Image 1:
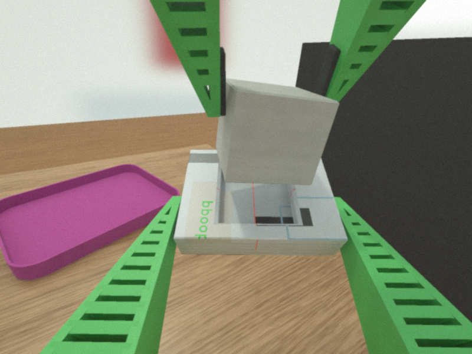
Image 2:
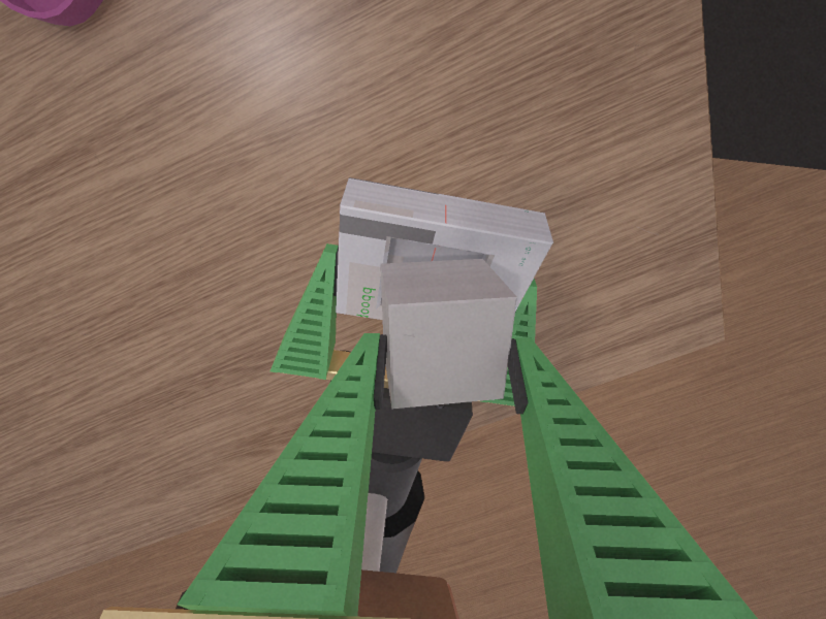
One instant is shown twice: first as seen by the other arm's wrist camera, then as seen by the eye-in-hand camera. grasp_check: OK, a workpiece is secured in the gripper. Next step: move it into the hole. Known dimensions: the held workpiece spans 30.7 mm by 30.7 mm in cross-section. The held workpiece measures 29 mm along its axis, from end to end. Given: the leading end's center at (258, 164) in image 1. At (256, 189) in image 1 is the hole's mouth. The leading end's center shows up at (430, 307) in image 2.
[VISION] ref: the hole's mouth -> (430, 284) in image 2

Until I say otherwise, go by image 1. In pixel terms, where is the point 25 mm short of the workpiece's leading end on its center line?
(271, 99)

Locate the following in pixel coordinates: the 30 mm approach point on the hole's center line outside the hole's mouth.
(262, 134)

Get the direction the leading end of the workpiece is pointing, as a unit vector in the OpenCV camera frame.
[-0.13, 0.87, 0.47]

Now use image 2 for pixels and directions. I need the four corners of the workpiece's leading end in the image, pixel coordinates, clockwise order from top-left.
(382, 264), (480, 259), (473, 343), (385, 350)

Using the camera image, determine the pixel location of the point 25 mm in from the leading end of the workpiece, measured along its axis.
(448, 349)

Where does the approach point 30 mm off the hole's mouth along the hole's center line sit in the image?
(427, 356)

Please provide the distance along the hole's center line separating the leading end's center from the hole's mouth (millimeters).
12.7 mm

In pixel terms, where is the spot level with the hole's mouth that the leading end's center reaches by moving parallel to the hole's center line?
(432, 279)

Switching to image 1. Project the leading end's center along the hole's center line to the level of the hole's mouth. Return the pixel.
(255, 184)

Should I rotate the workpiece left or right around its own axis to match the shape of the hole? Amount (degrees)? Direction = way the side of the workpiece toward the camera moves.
Left, 9 degrees

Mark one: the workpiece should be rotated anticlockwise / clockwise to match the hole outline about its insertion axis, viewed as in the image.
clockwise

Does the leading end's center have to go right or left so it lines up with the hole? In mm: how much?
Right, 0.3 mm

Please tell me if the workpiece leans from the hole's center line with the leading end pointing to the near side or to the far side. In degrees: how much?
Near side, 23 degrees

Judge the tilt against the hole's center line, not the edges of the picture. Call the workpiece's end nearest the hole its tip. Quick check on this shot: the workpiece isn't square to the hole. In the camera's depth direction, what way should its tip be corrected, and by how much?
Away from the camera, 23°

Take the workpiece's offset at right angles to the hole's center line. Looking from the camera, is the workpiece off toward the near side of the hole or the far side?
Far side

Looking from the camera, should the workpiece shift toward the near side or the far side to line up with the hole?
Near side

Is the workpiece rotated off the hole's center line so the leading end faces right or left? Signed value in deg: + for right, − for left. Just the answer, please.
-4

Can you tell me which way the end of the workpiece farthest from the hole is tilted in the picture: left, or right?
Right
